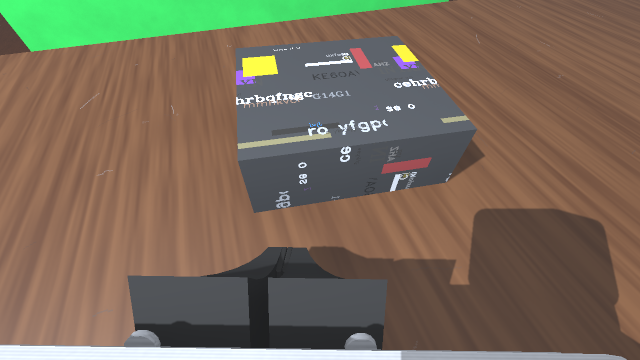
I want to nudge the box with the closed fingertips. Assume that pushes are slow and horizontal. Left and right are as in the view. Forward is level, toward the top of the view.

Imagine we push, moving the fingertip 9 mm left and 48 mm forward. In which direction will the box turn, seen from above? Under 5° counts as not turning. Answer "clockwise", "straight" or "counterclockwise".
clockwise

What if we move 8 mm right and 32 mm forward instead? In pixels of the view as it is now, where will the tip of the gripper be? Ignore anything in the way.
(313, 189)

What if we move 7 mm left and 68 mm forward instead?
(284, 131)

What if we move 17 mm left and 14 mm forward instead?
(243, 226)
